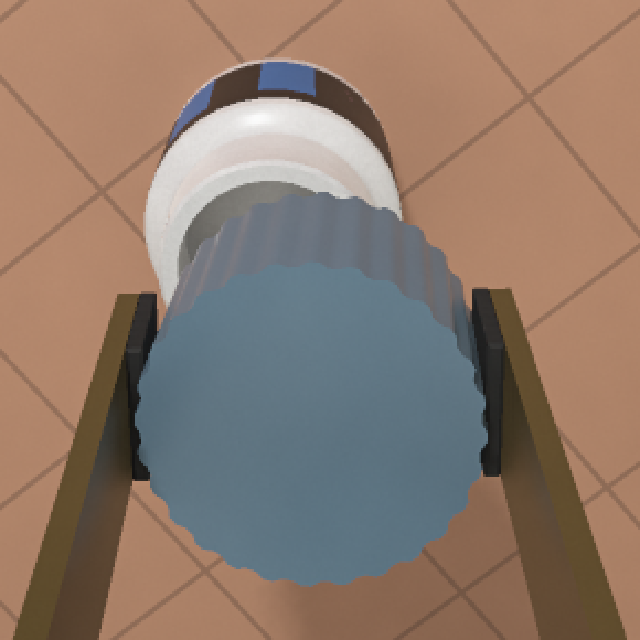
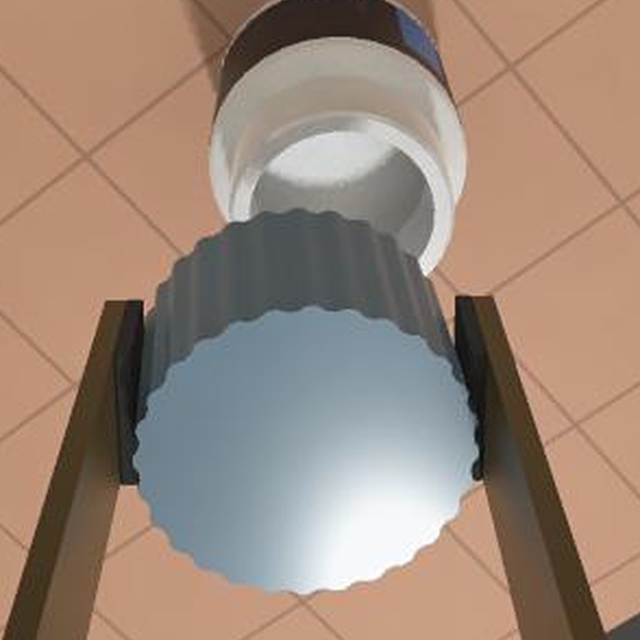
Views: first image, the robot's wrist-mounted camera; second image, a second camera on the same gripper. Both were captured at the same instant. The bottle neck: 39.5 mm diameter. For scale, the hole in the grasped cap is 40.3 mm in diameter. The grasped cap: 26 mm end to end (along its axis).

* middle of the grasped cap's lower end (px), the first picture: [320, 337]
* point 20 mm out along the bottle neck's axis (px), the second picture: [347, 277]

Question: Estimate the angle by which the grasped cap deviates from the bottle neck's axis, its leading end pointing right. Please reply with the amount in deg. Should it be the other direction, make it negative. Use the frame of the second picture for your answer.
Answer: -4
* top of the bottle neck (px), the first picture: [270, 269]
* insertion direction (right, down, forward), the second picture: [-0.01, -0.33, 0.94]
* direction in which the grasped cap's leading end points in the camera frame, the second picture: [-0.07, -0.33, 0.94]
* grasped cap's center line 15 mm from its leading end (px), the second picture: [301, 405]
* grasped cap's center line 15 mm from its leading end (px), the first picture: [314, 387]
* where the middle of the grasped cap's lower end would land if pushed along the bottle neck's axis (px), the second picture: [294, 232]
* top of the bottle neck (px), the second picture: [342, 216]
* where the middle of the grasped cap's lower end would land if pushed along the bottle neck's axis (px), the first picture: [318, 252]
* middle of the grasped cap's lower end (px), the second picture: [294, 342]
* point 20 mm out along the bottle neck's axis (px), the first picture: [266, 319]

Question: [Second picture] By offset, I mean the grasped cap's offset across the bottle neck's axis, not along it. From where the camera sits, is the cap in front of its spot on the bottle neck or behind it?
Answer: behind

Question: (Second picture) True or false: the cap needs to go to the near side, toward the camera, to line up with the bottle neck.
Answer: True
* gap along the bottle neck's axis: 33.0 mm

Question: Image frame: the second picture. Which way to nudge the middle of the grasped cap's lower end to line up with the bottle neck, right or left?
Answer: right

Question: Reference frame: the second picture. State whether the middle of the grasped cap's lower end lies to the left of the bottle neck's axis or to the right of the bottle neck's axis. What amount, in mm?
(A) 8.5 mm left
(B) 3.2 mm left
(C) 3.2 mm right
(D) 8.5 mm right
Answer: A
